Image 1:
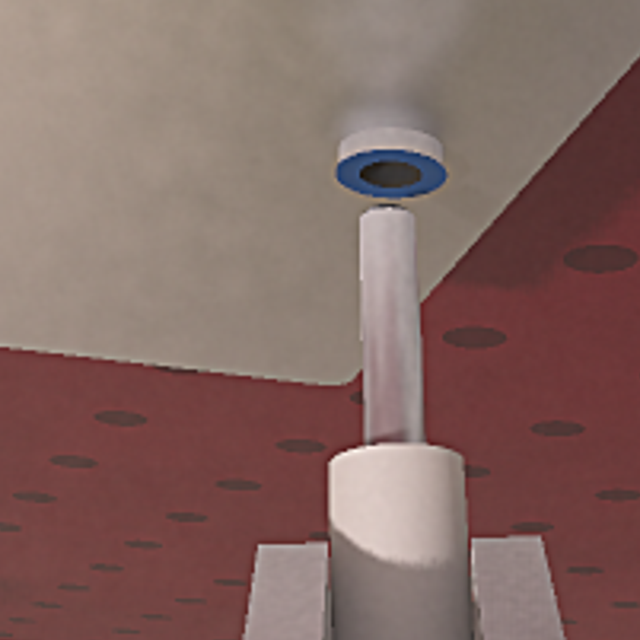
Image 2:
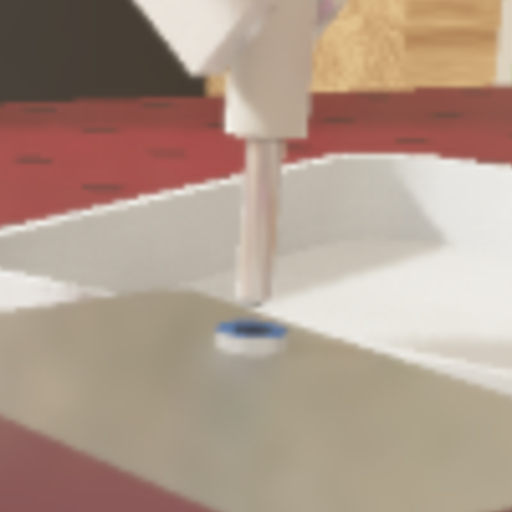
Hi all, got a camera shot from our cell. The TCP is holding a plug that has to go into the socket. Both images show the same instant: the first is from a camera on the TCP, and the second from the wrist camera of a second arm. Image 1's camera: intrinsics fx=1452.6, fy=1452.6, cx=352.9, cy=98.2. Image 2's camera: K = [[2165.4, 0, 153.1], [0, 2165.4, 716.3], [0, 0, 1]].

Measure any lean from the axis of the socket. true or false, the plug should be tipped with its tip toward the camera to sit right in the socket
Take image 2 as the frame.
false
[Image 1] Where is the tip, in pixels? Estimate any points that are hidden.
(386, 212)
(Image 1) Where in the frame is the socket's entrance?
(391, 174)
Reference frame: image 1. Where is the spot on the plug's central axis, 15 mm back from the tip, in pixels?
(394, 418)
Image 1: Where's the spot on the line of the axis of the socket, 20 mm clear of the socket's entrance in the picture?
(382, 450)
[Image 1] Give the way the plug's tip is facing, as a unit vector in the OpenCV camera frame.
[-0.02, -0.87, 0.50]
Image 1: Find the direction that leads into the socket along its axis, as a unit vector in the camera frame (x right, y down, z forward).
[0.04, -0.88, 0.48]
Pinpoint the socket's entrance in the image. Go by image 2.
(252, 330)
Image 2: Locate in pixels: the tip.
(253, 303)
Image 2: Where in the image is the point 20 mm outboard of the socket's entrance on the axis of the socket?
(263, 143)
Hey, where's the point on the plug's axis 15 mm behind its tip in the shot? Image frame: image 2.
(263, 162)
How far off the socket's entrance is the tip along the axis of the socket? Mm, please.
3 mm
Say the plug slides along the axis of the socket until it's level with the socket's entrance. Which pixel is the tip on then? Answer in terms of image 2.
(252, 330)
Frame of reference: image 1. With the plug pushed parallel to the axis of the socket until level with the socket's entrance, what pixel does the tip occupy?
(388, 174)
